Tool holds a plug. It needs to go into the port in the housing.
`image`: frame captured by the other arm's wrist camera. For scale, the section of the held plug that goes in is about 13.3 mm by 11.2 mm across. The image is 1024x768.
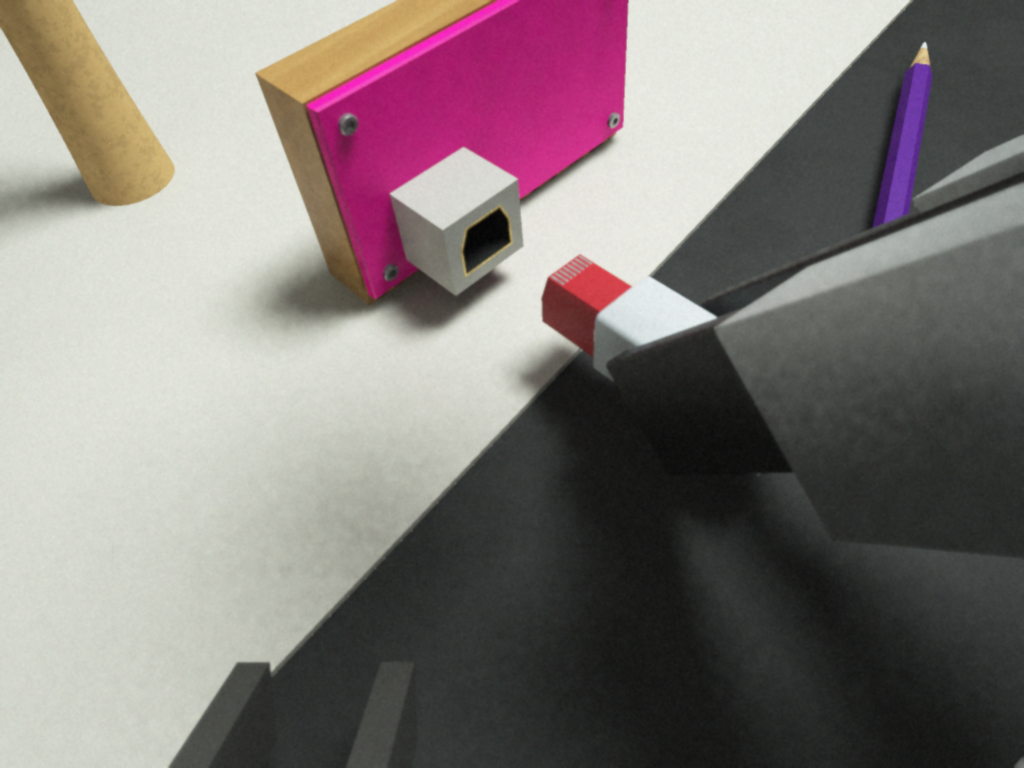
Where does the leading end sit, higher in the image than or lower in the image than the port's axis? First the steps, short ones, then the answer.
Leading end at (563, 285), port at (486, 238)
Gap along the axis ≈ 22.9 mm
Pushed straight in, it lands at (487, 235)
Its miss has a component of 3.6 px toward the top of the picture
Scale that way ≈ 4.6 px/mm
Offset = 3.6 / 4.6 = 0.8 mm
=> higher
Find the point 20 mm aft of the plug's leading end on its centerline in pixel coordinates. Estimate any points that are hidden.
(638, 334)
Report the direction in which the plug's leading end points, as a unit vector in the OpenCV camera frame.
[-0.69, -0.54, 0.48]
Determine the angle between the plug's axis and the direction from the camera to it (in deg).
60°
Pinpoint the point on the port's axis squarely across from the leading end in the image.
(561, 288)
